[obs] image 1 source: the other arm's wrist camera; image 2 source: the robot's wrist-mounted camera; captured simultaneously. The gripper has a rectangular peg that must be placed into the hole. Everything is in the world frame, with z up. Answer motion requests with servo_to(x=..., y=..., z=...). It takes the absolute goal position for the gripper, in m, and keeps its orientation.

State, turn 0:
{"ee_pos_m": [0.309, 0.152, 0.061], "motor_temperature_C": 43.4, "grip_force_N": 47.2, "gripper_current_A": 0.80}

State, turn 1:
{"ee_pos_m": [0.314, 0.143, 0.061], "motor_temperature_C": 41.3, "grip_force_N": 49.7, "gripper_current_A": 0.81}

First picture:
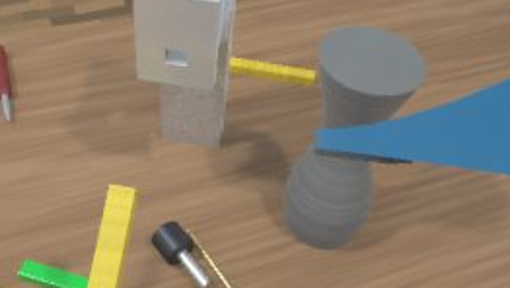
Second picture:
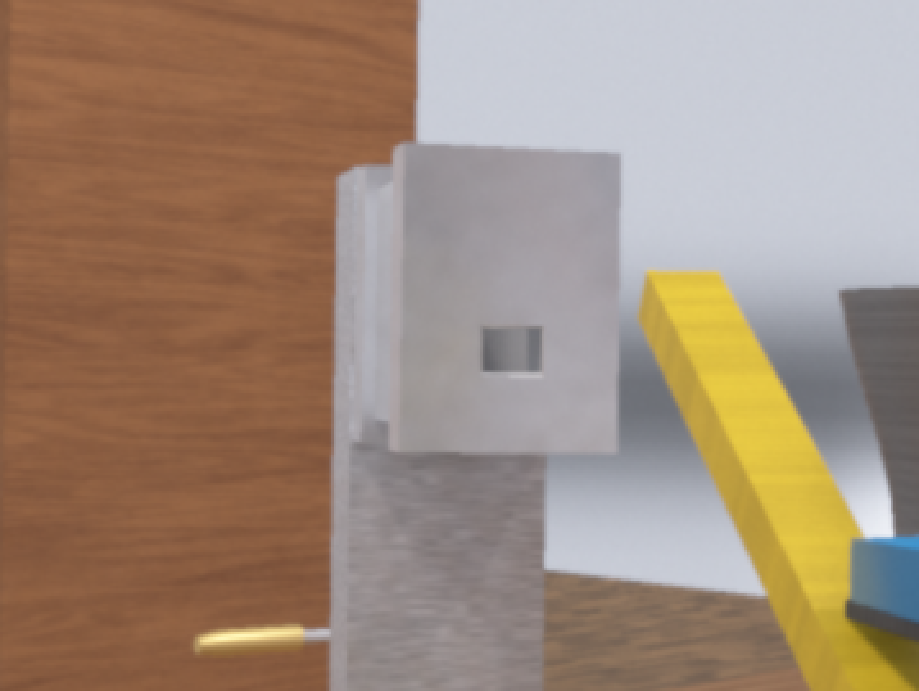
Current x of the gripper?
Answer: 0.314 m
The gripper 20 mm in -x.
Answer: servo_to(x=0.294, y=0.143, z=0.061)
